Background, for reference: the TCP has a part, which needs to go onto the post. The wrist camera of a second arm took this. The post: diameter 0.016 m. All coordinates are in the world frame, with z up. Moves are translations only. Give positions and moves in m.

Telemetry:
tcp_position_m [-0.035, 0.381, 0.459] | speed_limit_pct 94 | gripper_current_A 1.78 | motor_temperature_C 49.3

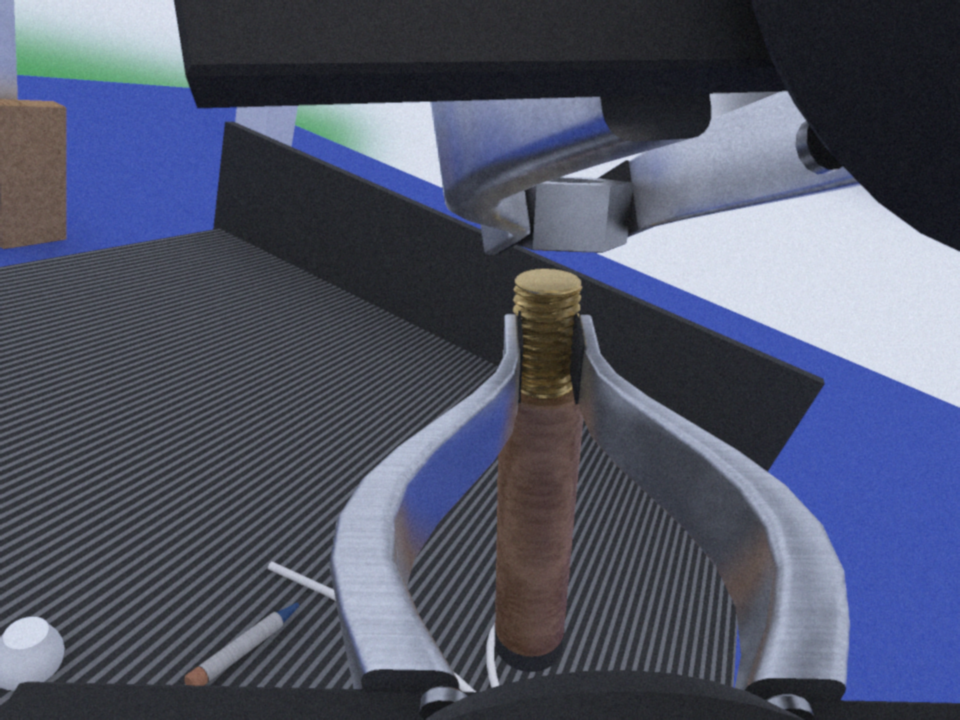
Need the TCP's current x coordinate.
-0.035
